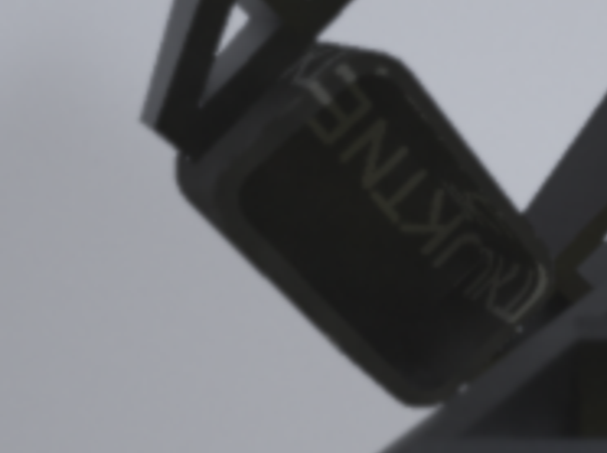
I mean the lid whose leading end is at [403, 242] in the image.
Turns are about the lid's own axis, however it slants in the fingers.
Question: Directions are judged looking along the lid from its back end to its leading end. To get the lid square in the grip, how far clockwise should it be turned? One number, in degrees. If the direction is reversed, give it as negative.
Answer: 7
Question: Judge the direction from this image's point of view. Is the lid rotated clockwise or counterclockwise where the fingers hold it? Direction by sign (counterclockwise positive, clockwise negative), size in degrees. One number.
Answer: -7
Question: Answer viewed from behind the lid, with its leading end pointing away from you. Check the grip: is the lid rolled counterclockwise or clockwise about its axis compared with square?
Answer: counterclockwise
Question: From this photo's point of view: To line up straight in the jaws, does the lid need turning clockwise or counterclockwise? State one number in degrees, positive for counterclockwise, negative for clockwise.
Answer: 7
